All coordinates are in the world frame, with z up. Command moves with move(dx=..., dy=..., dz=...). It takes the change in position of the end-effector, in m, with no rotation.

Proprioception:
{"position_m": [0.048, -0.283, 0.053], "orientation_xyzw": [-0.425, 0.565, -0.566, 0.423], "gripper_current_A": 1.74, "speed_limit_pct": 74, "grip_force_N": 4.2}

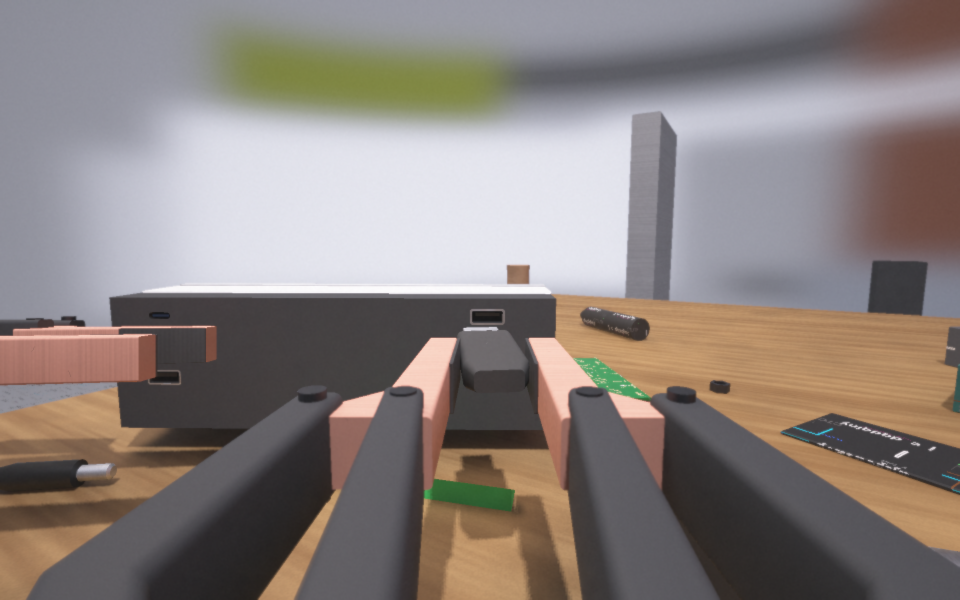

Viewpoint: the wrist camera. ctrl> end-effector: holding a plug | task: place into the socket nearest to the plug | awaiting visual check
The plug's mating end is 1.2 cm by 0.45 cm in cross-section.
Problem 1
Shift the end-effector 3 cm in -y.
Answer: move(dx=0.000, dy=-0.030, dz=0.000)
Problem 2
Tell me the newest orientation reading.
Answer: [-0.425, 0.565, -0.566, 0.423]
